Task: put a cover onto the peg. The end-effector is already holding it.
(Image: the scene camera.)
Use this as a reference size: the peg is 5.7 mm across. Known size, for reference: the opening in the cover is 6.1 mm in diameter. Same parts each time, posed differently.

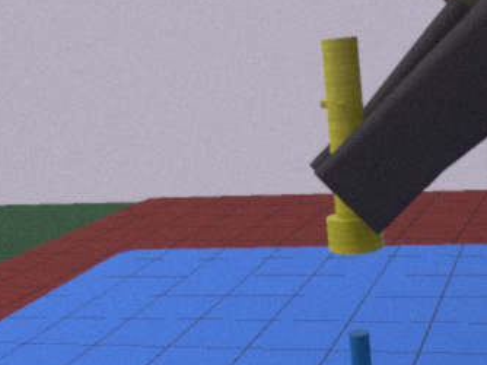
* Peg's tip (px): (358, 332)
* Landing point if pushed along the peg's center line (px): (363, 332)
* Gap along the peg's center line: 0.024 m

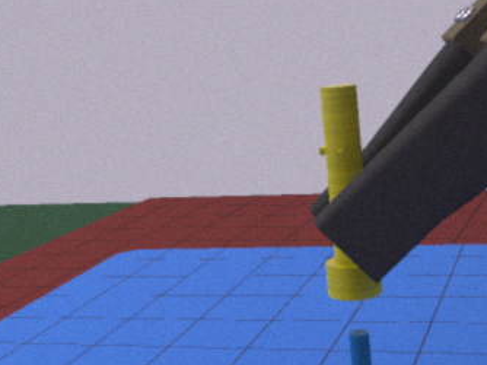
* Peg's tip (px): (358, 332)
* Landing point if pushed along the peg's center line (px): (358, 332)
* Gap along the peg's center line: 0.011 m
